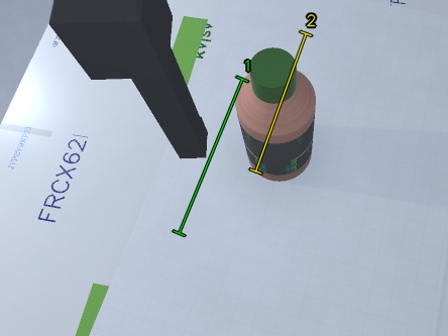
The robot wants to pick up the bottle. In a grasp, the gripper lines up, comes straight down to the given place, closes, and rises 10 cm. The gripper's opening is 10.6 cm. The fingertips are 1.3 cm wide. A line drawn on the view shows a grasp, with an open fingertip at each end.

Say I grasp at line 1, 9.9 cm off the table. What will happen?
A finger hits the bottle on the way in.
